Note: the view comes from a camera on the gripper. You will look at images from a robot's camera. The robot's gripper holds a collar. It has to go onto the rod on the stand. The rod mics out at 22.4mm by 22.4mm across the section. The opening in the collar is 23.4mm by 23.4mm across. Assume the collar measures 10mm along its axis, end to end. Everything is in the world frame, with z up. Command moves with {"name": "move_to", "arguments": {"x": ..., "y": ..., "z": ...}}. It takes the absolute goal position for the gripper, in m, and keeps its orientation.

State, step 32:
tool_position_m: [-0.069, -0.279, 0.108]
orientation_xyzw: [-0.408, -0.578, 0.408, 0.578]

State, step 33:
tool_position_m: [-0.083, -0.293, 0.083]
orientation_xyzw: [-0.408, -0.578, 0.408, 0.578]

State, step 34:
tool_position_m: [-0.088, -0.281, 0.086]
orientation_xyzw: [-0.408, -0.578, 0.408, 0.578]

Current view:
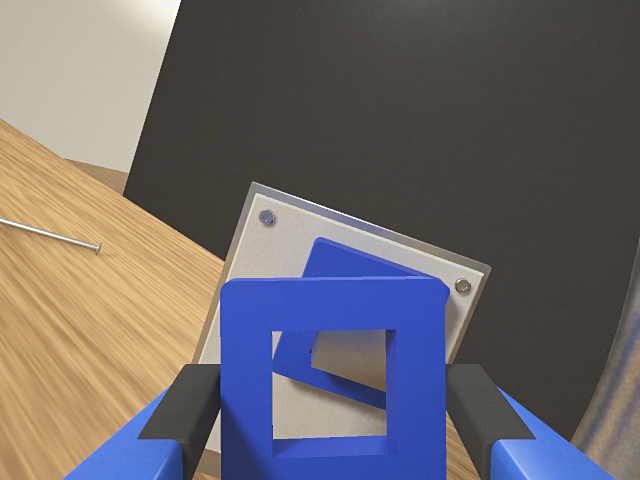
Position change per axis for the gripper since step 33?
[-0.005, 0.012, 0.003]
